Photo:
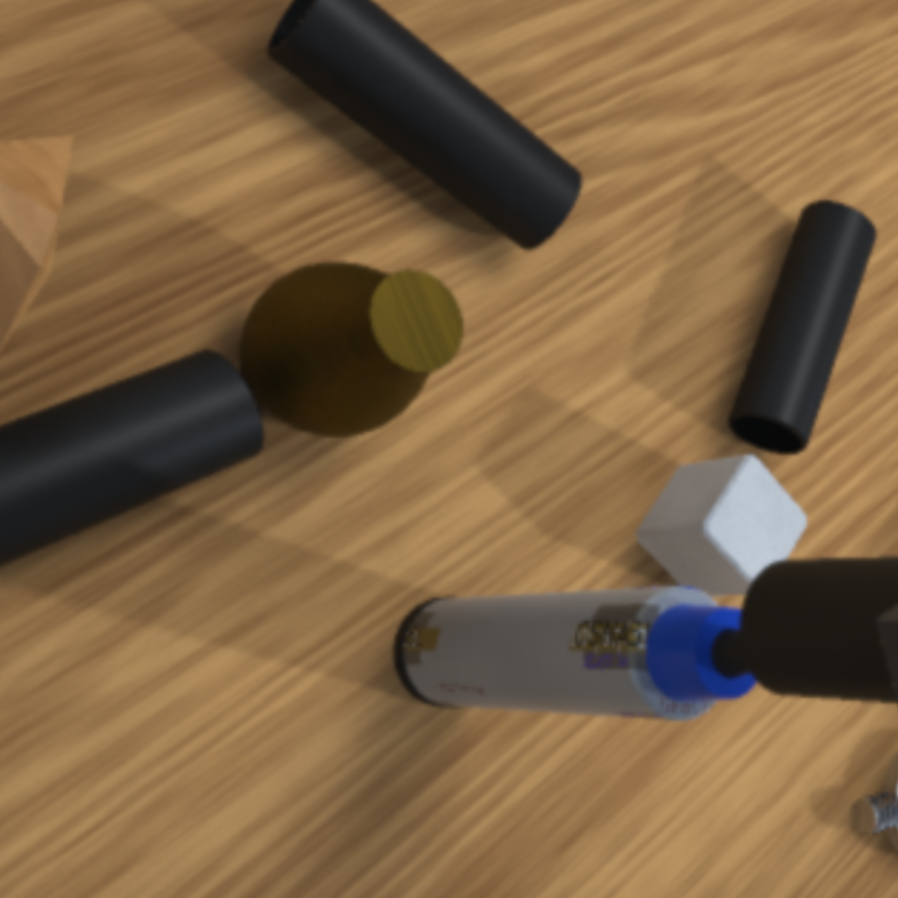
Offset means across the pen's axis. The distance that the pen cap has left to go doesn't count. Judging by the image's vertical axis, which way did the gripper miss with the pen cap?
Up
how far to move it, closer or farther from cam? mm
farther, 1.4 mm
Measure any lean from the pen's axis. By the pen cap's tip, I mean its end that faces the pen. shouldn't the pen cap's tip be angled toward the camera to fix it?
no
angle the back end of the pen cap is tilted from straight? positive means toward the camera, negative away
-4°
